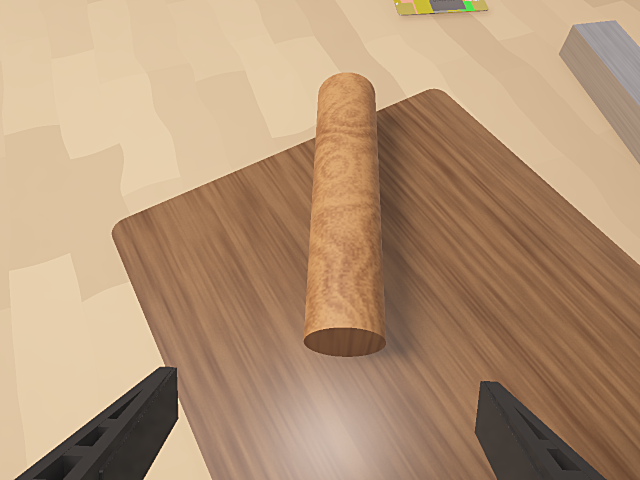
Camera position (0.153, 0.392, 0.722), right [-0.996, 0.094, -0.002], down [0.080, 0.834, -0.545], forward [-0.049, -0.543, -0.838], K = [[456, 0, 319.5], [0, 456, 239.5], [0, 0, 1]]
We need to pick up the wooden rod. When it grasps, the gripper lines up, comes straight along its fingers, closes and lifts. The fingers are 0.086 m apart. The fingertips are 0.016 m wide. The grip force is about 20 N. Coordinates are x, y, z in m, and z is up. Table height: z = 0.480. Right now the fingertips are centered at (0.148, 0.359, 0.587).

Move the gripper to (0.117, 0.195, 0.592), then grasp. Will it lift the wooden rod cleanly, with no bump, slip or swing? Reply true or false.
false

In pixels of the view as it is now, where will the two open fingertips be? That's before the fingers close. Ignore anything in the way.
(267, 35) and (447, 39)

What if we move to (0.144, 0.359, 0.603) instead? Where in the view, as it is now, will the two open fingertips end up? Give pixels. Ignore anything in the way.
(177, 374) and (511, 389)

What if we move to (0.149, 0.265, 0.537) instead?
(216, 225) and (391, 232)

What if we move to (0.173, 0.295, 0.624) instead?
(75, 147) and (368, 157)
